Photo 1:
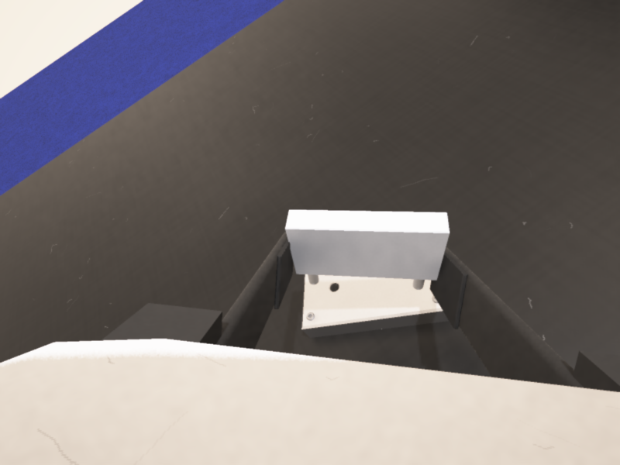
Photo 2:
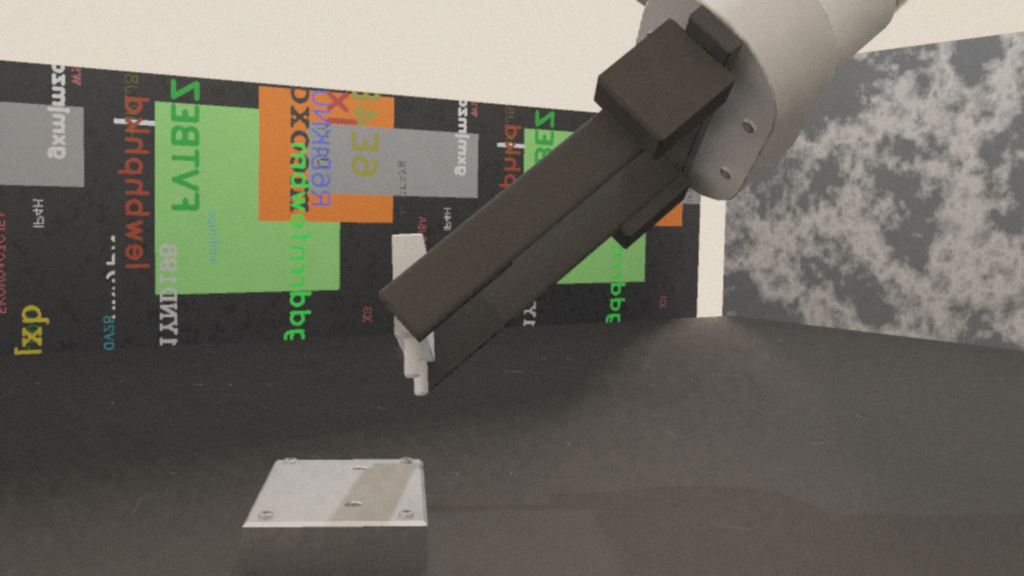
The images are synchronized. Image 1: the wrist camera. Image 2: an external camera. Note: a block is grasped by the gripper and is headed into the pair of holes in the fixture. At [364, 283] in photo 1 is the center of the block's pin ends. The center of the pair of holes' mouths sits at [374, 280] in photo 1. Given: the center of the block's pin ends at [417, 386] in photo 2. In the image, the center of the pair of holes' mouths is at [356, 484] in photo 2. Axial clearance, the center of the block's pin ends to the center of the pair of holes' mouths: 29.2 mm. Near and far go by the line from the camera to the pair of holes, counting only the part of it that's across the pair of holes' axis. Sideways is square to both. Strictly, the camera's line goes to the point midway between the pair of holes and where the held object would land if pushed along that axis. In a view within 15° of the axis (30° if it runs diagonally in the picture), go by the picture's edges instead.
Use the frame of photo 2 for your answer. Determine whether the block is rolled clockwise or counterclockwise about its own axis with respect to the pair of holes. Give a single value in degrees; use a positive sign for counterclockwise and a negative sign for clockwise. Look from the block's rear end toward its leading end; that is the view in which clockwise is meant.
-4.2
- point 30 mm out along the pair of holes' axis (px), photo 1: [356, 248]
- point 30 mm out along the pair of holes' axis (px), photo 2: [357, 385]
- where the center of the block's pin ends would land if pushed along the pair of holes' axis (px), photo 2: [415, 482]
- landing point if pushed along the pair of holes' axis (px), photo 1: [382, 312]
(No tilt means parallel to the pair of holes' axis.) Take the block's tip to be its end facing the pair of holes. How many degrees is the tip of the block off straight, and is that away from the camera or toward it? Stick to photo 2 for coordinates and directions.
16.5°, toward the camera
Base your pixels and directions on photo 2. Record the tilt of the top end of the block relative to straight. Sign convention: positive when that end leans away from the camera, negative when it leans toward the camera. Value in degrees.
16.5°
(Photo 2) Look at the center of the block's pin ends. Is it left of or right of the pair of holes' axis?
right
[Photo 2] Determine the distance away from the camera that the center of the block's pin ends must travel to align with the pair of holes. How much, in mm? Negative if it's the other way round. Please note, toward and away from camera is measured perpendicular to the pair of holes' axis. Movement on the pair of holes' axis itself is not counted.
-2.5
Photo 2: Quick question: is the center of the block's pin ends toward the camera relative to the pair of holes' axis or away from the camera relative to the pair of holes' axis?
away
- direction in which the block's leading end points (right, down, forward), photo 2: [0.05, 0.98, -0.21]
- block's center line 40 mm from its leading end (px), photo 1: [365, 221]
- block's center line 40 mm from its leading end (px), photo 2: [413, 258]
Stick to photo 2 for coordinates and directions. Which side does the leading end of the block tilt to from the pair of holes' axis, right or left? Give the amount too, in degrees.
right, 2.0°
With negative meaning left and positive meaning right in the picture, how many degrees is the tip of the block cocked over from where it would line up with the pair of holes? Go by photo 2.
2.0°
